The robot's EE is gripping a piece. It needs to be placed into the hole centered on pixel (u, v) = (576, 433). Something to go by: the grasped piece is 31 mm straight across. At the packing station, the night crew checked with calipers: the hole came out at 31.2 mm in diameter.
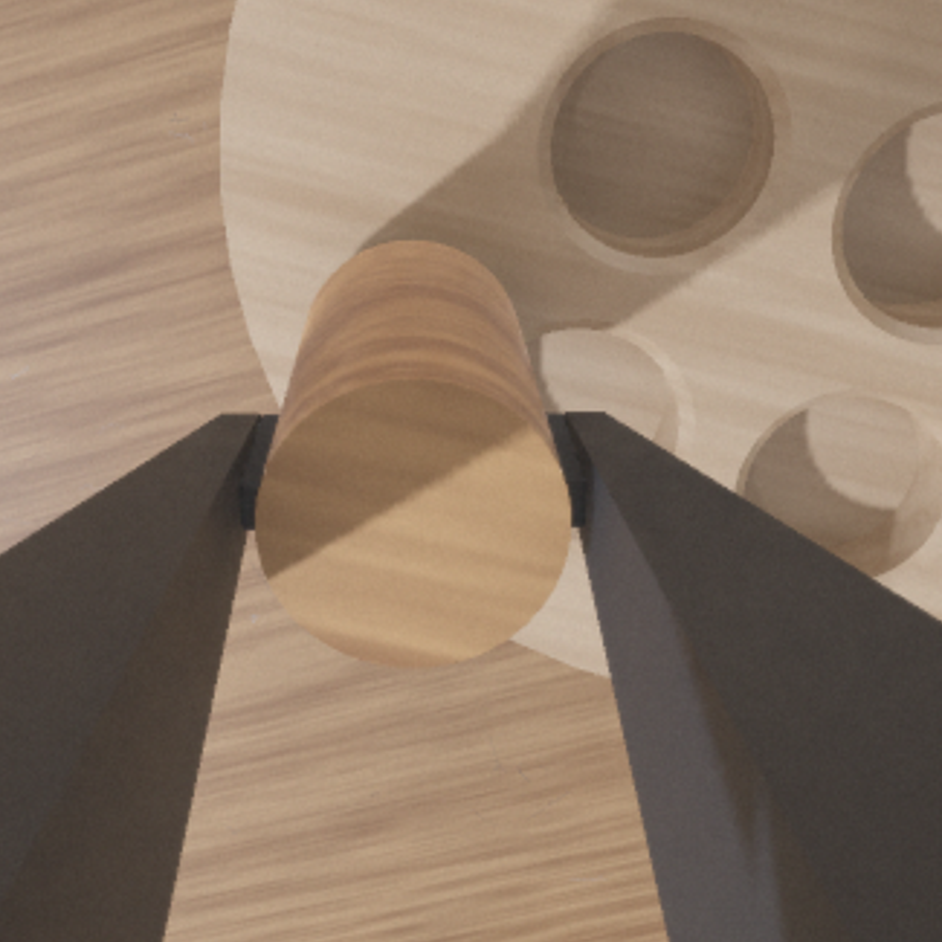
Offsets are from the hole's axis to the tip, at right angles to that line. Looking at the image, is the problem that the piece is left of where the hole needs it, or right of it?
It's left of it.

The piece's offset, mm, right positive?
-22.2 mm

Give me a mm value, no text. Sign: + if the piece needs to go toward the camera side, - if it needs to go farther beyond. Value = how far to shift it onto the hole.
-18.1

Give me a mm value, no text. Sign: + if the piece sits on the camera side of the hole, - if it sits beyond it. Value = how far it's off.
18.1
